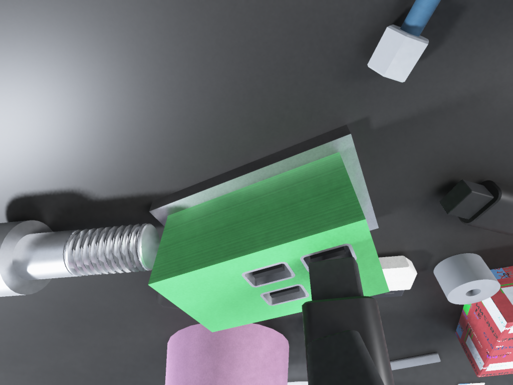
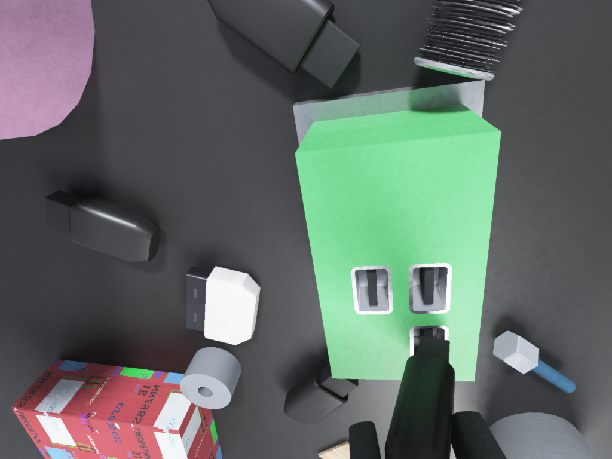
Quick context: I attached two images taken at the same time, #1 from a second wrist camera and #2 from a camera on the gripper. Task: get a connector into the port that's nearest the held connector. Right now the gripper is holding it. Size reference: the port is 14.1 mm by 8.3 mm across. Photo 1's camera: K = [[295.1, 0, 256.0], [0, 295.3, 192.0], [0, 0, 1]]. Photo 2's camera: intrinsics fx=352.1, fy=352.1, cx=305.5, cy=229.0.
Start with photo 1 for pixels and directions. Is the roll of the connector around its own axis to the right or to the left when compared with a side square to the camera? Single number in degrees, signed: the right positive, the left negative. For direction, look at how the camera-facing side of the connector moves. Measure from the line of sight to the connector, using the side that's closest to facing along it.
-10
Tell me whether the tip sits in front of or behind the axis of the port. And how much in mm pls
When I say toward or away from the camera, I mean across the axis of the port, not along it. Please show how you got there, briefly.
Photo 1: tip at (332, 263), port at (328, 258)
Photo 2: tip at (434, 357), port at (428, 346)
Let g be the gap along the axis, d the offset away from photo 1's camera, and s the offset to the right in photo 1
s ≈ 1.0 mm
In photo 1 it looks 1.5 mm out along the axis: 0.83 g + 0.56 d = 1.5
In photo 2 it looks 1.0 mm across the axis (right is positive): -0.96 d - 0.29 s = 1.0
Solving: g = 2.7 mm, d = -1.3 mm
Answer: In front, 1.3 mm
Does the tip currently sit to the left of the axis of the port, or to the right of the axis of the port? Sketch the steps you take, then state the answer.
Tip at (332, 263), port at (328, 258)
Gap along the axis ≈ 2.8 mm
Pushed straight in, it lands at (331, 255)
Its miss has a component of 3.2 px to the right
Scale that way ≈ 3.31 px/mm
Offset = 3.2 / 3.31 = 1.0 mm
Answer: Right
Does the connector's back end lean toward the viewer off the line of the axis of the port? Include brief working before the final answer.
If it were straight, the connector would be seen about 57° from end-on
It's seen about 73° from end-on
Its back end leans 73 - 57 = 16° away from the viewer, so its tip points toward the viewer
Answer: No
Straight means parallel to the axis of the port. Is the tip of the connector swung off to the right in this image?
Yes.
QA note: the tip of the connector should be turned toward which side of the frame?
Left
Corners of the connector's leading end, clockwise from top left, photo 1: (307, 262), (353, 256), (357, 263), (314, 269)
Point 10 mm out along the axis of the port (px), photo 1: (335, 288)
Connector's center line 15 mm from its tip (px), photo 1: (340, 317)
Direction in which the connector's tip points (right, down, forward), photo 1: [-0.01, -0.85, 0.52]
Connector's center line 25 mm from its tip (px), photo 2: (422, 433)
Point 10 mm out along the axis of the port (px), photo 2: (434, 376)
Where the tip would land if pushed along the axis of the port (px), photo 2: (432, 349)
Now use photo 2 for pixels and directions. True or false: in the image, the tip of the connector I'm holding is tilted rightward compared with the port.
True
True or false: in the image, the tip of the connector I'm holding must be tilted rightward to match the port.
False
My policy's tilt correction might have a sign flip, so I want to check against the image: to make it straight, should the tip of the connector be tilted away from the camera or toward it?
The tip should be tilted toward the camera.
